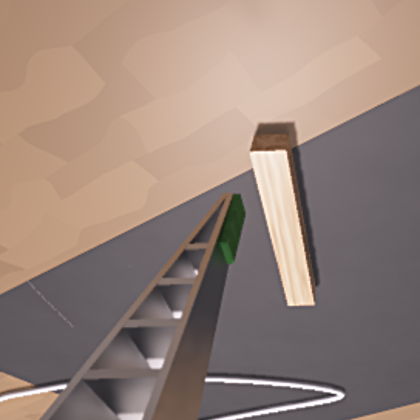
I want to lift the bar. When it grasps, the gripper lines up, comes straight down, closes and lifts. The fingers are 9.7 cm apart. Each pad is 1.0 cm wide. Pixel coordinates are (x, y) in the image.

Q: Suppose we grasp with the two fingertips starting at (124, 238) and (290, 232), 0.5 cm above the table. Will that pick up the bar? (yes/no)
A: no
